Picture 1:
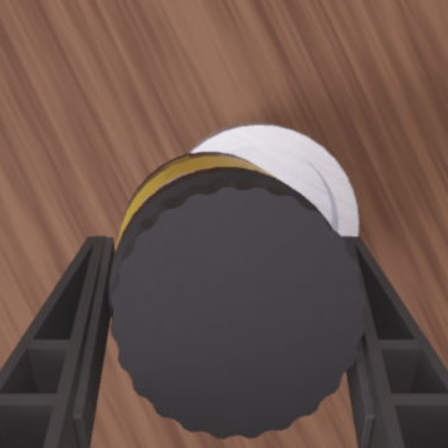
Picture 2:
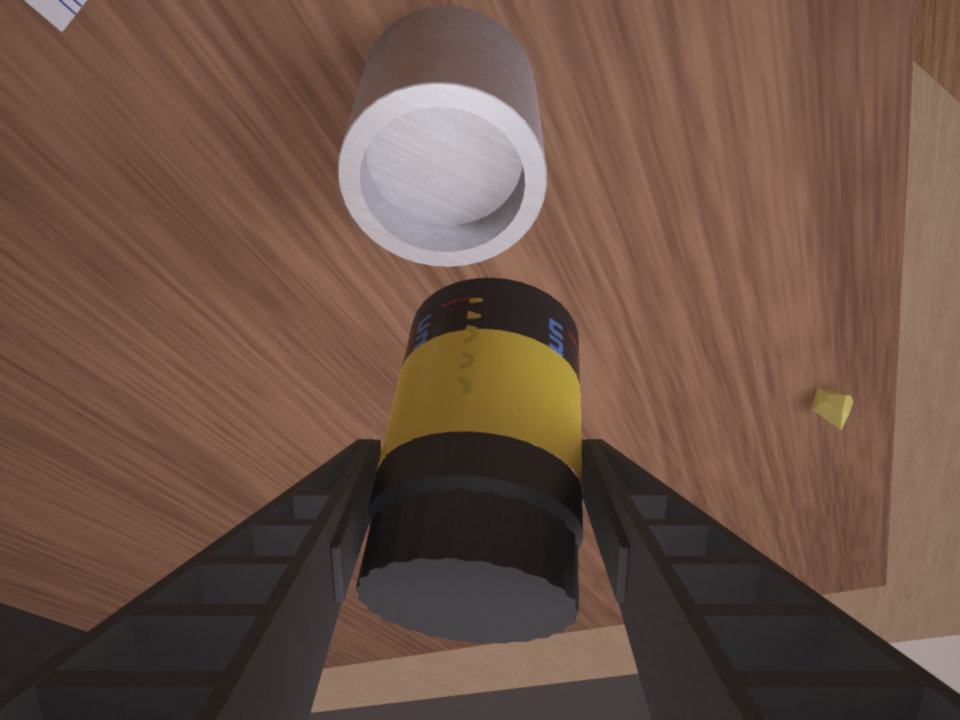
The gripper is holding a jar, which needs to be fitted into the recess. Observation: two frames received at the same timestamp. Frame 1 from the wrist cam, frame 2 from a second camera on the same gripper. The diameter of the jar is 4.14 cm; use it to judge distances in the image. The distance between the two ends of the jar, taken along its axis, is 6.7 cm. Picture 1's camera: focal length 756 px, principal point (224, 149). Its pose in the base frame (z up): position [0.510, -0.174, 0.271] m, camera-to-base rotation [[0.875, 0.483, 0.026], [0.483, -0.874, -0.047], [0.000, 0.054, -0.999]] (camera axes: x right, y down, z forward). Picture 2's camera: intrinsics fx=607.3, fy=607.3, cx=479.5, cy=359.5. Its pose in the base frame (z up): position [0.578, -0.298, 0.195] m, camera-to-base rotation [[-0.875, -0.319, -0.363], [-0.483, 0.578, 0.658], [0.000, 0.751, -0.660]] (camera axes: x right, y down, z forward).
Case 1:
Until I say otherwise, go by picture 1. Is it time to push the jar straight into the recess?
No. Tilt the jar's rear end 5.3° left, pivoting on its leading end. Move the jar 15 mm right and 6 mm toward the bottom of the picture. Then push it straight in.
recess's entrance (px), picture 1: (259, 224)
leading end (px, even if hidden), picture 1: (208, 236)
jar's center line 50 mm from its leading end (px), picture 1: (229, 287)
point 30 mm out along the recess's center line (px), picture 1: (264, 240)
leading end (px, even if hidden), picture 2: (494, 336)
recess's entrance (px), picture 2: (443, 186)
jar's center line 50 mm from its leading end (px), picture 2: (475, 519)
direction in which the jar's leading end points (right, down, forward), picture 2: [0.09, -0.74, 0.67]
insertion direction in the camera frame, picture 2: [0.00, -0.75, 0.66]
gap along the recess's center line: 57 mm
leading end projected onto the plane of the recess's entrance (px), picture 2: (491, 203)
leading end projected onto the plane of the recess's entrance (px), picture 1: (212, 205)

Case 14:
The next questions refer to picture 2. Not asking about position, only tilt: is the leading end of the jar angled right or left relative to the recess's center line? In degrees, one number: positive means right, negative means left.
5.3

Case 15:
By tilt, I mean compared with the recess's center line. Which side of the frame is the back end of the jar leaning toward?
Left
